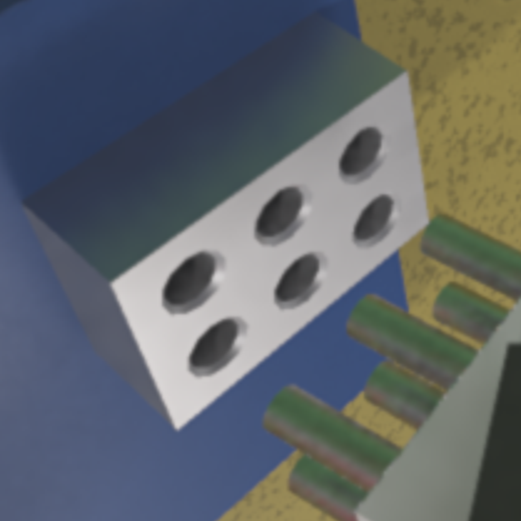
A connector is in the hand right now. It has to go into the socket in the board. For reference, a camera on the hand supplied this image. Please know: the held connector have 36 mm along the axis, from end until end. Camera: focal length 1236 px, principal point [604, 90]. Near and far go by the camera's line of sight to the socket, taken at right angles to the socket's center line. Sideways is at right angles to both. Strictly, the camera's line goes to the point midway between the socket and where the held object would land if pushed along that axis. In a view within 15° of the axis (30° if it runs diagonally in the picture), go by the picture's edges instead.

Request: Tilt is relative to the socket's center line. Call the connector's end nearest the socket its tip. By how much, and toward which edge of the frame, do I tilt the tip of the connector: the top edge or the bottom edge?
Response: 9° toward the top edge
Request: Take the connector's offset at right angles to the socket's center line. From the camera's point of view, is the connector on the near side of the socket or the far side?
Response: The near side.
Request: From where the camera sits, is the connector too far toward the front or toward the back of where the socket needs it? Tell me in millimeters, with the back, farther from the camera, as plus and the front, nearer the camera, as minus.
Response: -5.4 mm
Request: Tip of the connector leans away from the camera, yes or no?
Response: No
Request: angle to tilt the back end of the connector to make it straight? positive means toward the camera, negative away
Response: +3°
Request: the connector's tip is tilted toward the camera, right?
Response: yes
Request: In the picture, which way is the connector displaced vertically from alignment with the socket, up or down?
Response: Down
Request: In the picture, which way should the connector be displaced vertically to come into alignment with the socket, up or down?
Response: Up
